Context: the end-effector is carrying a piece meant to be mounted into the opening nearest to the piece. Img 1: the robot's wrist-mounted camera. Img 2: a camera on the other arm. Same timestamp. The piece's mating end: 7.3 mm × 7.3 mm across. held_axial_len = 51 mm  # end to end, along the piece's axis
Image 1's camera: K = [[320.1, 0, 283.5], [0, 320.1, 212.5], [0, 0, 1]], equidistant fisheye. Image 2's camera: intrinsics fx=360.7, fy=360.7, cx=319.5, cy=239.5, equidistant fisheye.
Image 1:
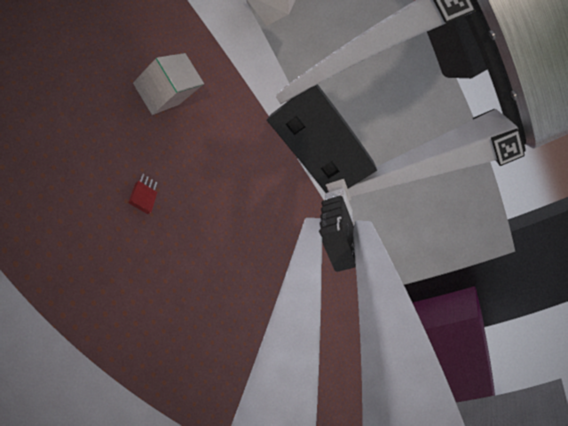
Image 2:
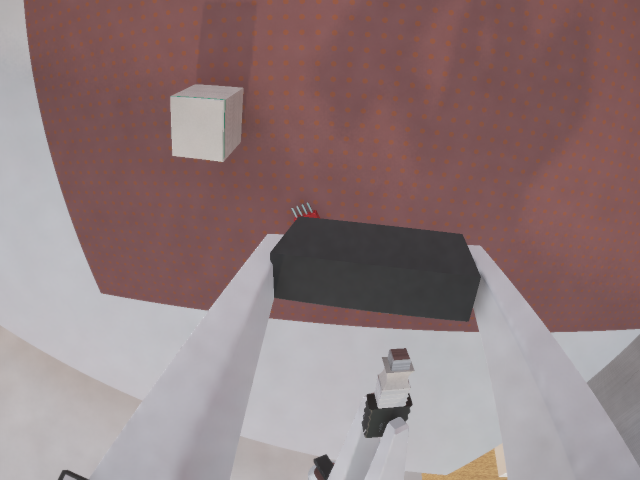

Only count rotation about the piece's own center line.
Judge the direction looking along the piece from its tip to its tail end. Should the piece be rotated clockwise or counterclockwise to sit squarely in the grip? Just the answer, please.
Counterclockwise
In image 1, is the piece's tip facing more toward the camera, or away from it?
Away
